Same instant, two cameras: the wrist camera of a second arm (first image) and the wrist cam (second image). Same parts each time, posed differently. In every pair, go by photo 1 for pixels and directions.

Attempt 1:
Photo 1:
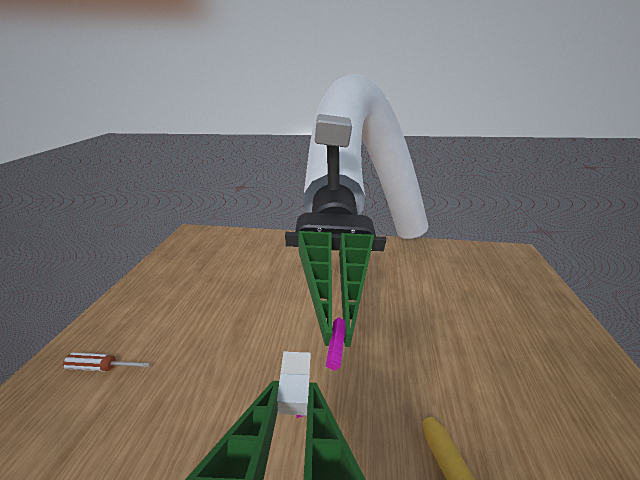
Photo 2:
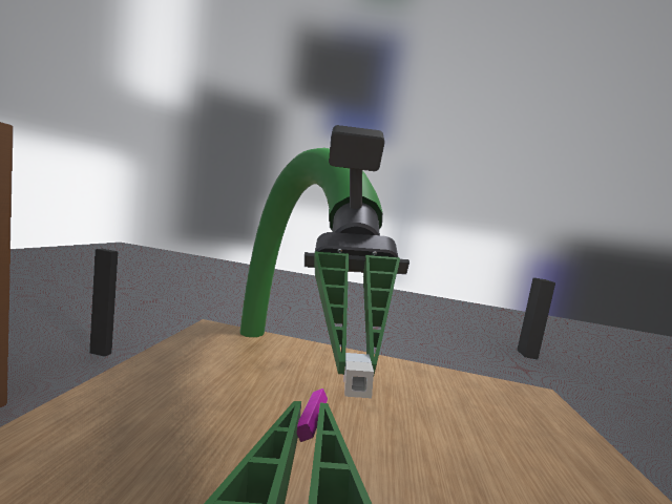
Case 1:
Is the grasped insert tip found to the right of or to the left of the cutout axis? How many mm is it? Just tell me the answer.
23 mm right
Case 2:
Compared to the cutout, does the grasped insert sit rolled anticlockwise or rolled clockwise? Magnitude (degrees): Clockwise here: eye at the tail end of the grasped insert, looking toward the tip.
29° anticlockwise
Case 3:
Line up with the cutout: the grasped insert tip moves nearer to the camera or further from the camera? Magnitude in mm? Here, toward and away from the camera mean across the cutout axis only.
9 mm nearer
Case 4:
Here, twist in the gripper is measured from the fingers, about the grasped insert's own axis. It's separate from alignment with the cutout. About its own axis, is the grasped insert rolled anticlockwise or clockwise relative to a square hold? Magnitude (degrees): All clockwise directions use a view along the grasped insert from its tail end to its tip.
29° anticlockwise
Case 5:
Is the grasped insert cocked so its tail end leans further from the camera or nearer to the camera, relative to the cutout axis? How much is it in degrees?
1° further
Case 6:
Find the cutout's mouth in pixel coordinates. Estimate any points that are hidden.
(297, 359)
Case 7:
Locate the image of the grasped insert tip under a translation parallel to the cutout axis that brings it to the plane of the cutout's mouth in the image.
(332, 368)

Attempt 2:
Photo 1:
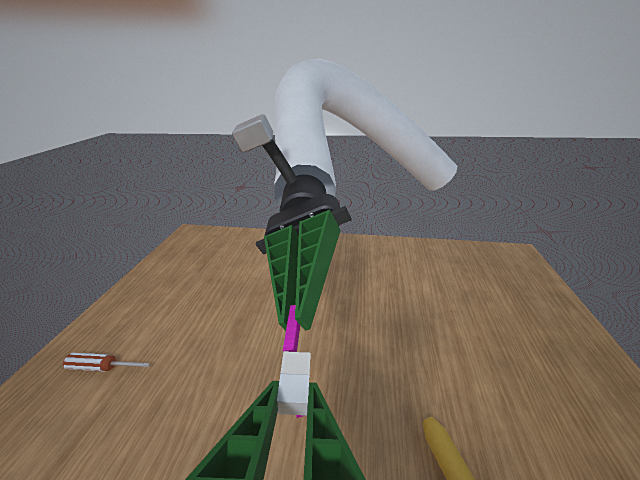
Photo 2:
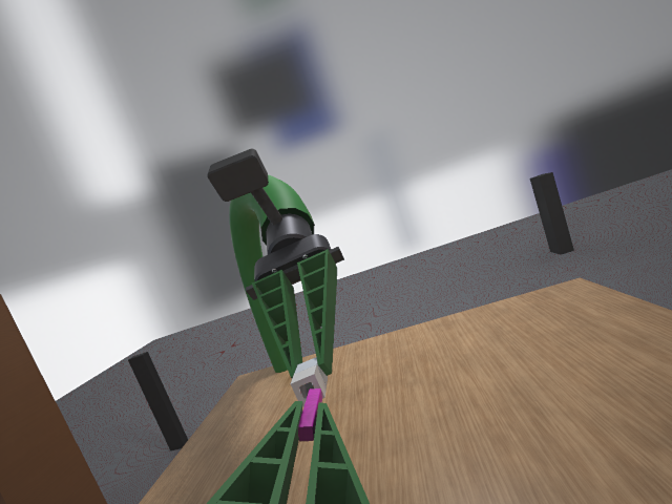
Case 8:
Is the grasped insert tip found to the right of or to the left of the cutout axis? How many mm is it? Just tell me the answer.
5 mm left
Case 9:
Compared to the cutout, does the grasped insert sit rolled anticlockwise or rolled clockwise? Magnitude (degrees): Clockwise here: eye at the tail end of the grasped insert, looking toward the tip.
18° clockwise
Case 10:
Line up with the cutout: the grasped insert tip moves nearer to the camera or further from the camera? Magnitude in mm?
2 mm nearer
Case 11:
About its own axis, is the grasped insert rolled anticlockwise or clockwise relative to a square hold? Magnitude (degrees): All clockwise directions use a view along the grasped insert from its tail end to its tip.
11° anticlockwise
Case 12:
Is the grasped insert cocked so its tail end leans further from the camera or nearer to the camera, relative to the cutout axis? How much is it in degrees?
0°
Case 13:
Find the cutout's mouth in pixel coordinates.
(297, 359)
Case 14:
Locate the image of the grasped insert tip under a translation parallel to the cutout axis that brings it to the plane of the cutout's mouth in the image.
(288, 360)

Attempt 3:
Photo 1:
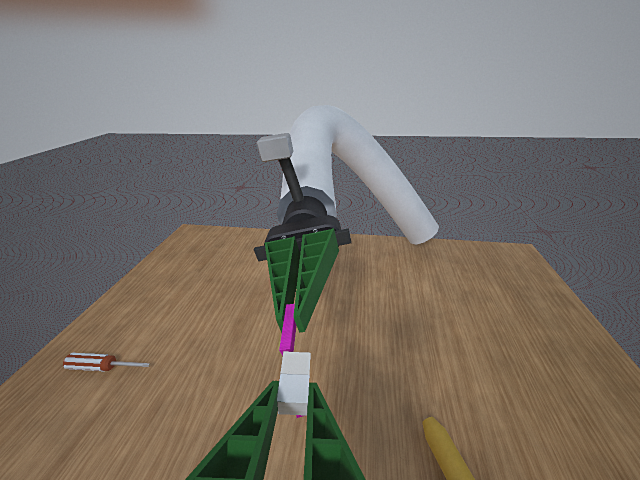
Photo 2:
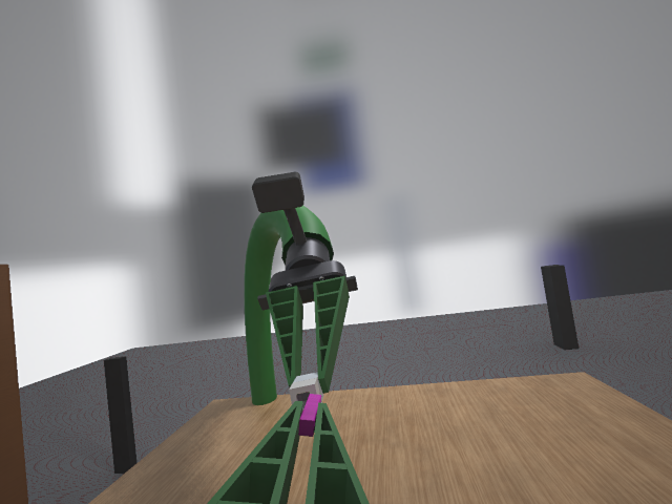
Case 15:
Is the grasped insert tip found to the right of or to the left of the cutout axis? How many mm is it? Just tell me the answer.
7 mm left
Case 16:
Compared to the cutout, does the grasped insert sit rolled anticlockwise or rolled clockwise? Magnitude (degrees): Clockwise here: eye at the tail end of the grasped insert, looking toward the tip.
16° clockwise
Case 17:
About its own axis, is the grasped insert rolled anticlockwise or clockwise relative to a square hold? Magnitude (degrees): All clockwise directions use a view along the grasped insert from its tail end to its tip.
0°
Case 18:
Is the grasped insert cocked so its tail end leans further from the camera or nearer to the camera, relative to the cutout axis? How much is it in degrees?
0°
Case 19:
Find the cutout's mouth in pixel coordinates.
(297, 359)
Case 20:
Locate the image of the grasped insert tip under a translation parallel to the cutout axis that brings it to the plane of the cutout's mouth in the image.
(285, 358)
